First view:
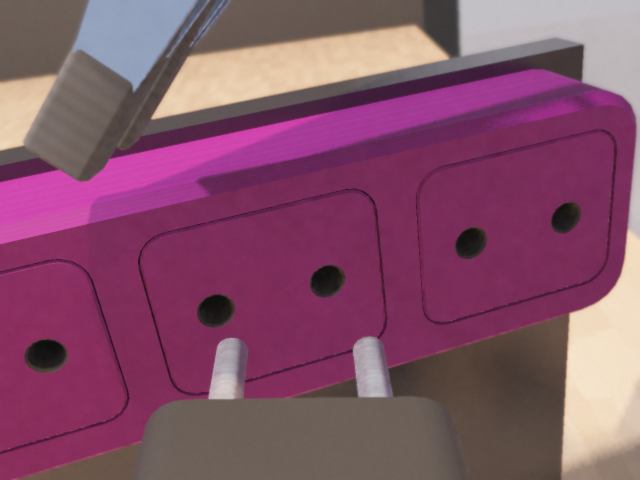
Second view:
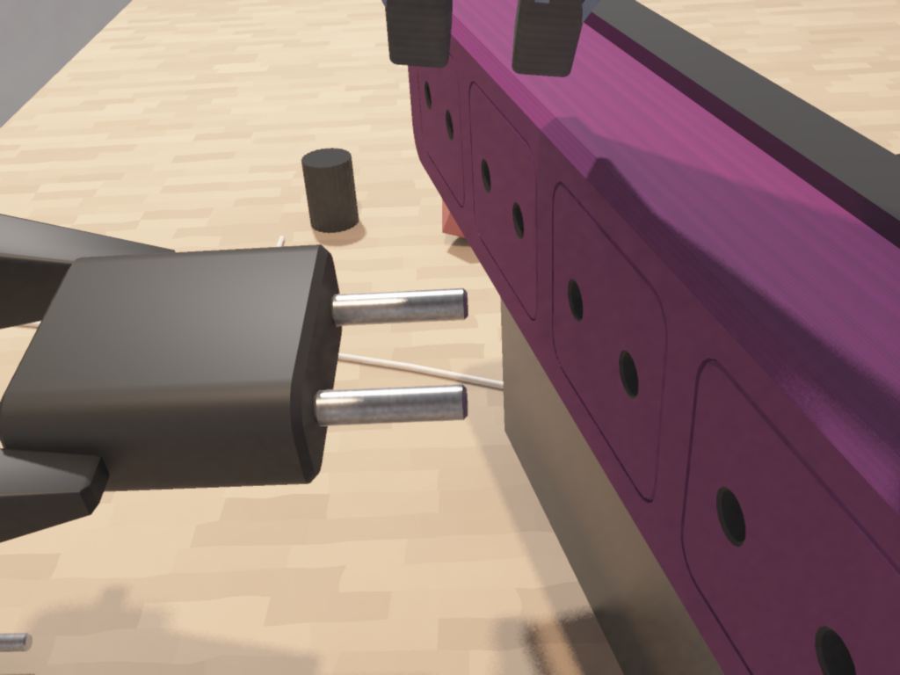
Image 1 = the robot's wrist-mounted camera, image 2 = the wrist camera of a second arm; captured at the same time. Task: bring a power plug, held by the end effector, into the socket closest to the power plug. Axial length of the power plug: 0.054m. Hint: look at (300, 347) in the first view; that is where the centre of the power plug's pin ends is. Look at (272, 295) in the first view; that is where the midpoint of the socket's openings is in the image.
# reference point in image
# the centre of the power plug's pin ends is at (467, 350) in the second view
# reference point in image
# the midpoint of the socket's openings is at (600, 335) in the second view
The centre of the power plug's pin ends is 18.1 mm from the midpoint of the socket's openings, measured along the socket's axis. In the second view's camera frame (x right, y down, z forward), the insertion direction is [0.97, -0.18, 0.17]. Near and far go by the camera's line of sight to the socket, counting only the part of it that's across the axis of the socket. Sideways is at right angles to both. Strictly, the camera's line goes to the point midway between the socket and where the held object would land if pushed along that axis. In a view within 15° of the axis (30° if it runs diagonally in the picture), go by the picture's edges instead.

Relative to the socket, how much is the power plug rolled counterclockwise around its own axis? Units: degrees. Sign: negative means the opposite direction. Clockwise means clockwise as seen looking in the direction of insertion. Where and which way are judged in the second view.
-7

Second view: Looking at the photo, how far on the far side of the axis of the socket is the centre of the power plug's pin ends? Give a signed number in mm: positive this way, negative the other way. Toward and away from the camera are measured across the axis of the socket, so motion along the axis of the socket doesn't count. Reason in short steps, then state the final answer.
The second view: tip at (467, 350), socket at (600, 335)
The first view: tip at (300, 347), socket at (272, 295)
Let g be the gap along the axis, d the offset away from the second view's camera, and s the offset downward in the second view
s ≈ -1.3 mm
In the second view it looks 16.9 mm out along the axis: 0.95 g + 0.32 d = 16.9
In the first view it looks 0.3 mm across the axis (right is positive): -0.93 d + 0.36 s = 0.3
Solving: g = 18.1 mm, d = -0.8 mm
So: -0.8

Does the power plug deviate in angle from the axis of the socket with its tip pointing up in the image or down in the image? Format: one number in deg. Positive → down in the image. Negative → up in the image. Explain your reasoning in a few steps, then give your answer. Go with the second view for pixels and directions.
Tip at (467, 350)
50 mm back along its center line: (87, 367)
If it were straight, that would be at (63, 425)
The difference has a component of 55.3 px up in the image
At about 7.97 px/mm, that's 55.3 / 7.97 = 6.9 mm
Its rear end leans asin(6.9 / 50) = 8° that way, so its tip points down in the image
So: +8

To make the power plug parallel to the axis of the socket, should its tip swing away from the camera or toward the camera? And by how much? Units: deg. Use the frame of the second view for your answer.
Away, 14°

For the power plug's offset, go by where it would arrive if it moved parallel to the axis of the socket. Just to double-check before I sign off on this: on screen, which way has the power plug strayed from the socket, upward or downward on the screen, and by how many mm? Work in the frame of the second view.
Upward, 1.3 mm

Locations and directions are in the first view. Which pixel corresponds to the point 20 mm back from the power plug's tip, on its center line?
(301, 453)

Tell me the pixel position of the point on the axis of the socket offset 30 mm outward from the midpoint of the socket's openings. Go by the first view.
(328, 408)

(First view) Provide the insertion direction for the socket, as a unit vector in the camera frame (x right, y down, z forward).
[-0.29, -0.41, 0.86]

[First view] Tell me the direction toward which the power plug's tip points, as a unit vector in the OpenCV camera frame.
[-0.03, -0.48, 0.88]

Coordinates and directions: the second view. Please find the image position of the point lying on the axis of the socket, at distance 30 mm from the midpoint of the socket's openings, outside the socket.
(377, 377)

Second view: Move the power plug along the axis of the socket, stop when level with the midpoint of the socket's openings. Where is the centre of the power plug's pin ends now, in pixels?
(600, 325)

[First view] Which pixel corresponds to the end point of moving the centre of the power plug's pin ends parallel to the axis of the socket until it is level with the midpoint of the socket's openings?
(270, 288)
